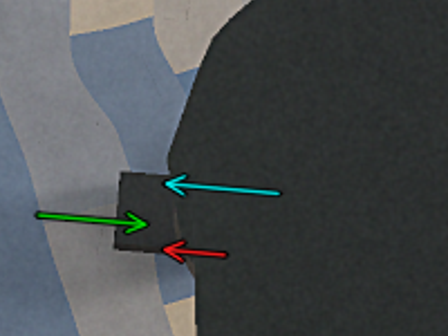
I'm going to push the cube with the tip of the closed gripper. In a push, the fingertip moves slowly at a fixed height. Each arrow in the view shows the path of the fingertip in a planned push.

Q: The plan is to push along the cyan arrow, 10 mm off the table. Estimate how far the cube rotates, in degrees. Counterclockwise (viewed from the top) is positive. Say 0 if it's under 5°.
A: 28
